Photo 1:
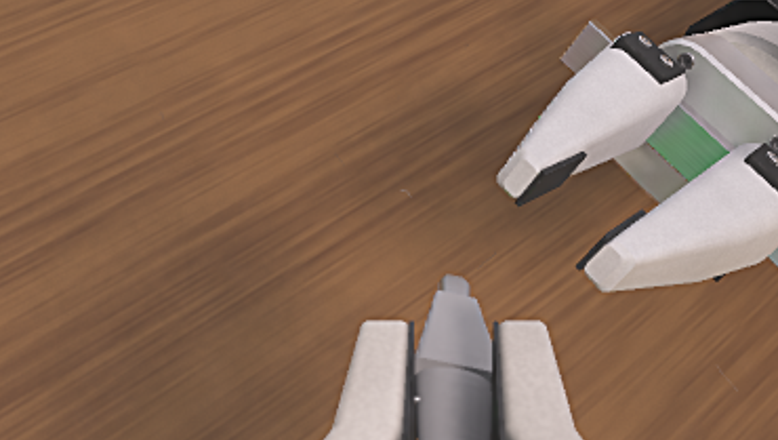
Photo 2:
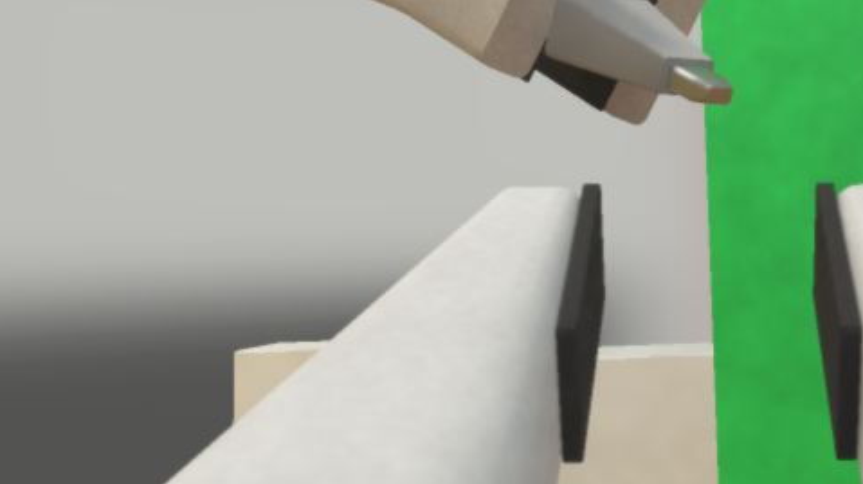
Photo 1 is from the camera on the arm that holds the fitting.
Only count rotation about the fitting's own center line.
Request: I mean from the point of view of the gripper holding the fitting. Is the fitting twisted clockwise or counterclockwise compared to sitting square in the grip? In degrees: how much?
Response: 15 deg clockwise
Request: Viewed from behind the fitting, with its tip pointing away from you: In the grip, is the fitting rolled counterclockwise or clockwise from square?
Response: Clockwise
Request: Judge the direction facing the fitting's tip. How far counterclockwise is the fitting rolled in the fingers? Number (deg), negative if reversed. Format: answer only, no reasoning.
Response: 15
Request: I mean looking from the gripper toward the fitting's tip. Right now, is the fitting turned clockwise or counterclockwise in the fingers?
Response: Clockwise
